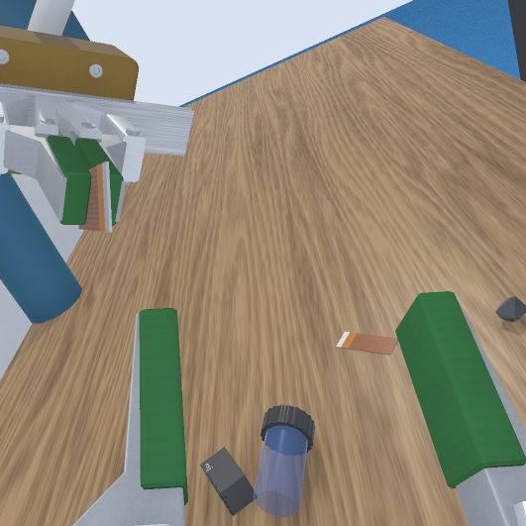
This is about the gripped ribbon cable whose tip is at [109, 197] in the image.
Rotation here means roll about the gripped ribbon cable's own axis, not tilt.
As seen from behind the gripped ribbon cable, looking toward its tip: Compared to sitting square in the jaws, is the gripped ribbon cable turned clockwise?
Yes

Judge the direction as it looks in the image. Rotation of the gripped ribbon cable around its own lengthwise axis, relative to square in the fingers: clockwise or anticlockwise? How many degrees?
Anticlockwise, 4 deg

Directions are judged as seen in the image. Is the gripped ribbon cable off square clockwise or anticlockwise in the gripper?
Anticlockwise
